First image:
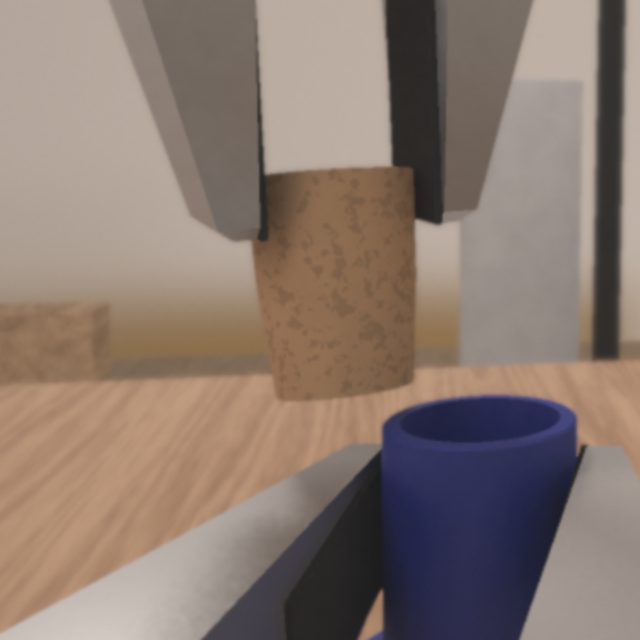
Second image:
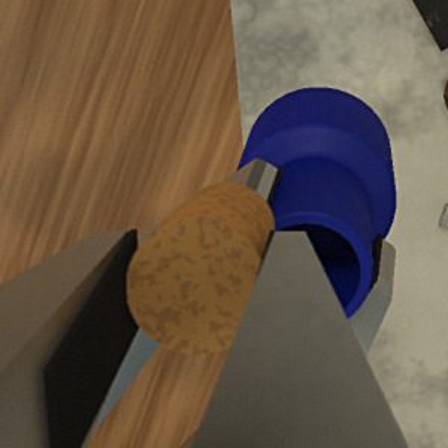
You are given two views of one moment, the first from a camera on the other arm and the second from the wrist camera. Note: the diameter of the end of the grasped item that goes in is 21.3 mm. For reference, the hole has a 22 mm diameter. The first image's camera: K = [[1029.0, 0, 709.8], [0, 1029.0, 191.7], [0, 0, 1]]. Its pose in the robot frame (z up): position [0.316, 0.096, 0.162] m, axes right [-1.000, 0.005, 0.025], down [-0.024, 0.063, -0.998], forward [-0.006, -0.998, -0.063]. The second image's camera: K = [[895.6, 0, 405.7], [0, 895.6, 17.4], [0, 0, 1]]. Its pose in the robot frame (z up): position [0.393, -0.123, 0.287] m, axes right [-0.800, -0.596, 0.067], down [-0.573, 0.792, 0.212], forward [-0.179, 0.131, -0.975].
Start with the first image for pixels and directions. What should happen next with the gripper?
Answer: Tilt the grasped item's rear end 4 degrees to the right and 6 degrees nearer to the camera, pivoting on its leading end. Shift the grasped item 18.2 mm to the right and 6.1 mm nearer to the camera. Then slide it straight in.

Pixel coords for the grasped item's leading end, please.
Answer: [346, 388]

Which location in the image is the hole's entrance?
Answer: [481, 418]

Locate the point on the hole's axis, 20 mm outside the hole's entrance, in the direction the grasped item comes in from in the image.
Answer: [481, 277]

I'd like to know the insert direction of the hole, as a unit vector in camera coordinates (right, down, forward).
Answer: [-0.01, 1.00, 0.06]

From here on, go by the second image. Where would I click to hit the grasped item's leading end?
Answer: [227, 228]

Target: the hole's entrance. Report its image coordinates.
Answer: [306, 274]

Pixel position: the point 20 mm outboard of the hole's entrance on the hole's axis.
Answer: [301, 327]

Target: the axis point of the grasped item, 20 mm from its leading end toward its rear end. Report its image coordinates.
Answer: [208, 264]

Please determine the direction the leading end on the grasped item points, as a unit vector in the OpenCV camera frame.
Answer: [-0.03, -0.08, 1.00]

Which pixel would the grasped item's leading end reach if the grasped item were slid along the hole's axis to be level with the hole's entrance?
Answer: [230, 219]

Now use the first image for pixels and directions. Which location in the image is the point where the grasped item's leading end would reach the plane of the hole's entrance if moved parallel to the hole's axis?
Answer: [346, 415]

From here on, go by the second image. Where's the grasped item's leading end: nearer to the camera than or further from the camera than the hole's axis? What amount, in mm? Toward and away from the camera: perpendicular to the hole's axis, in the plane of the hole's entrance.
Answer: nearer, 8.8 mm

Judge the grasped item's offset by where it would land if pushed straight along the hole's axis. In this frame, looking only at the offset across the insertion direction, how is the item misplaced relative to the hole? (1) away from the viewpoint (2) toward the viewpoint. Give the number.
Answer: 2
